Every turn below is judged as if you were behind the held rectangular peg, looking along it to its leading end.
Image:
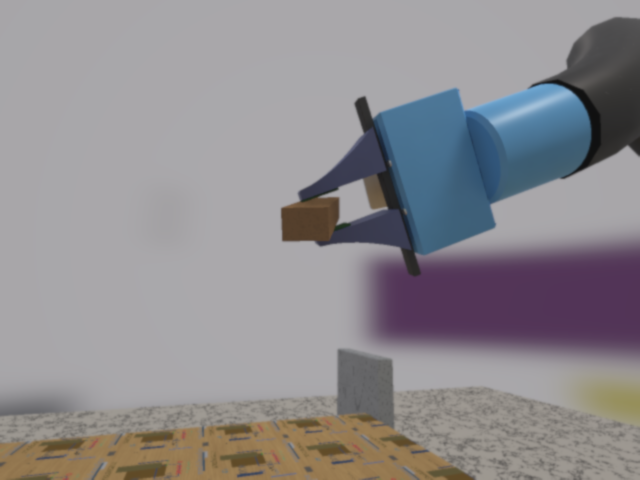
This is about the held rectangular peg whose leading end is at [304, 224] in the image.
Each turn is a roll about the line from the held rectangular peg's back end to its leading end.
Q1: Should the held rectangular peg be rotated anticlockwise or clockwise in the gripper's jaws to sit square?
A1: clockwise
